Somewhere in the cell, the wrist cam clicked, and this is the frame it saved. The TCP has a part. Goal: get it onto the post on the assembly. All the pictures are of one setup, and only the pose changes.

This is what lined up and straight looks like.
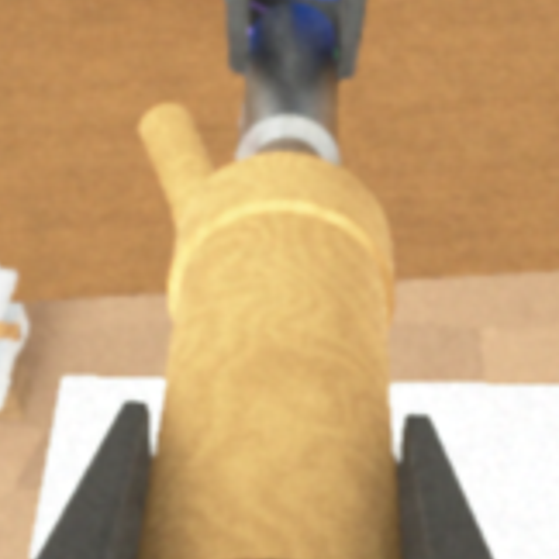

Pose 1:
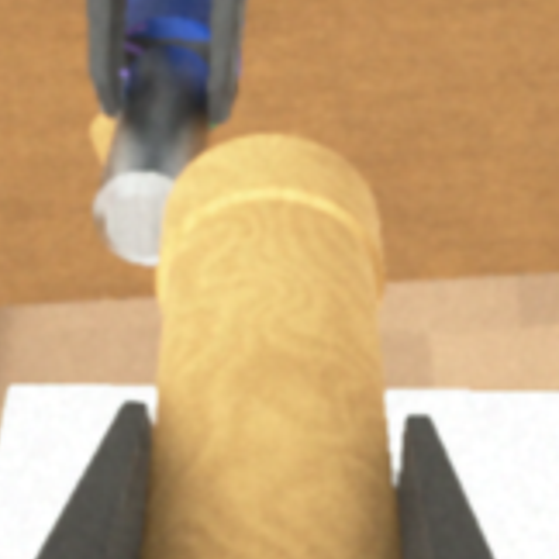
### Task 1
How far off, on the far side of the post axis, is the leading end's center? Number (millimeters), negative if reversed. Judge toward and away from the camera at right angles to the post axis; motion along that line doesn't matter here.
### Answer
-10
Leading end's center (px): (270, 229)
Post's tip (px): (143, 226)
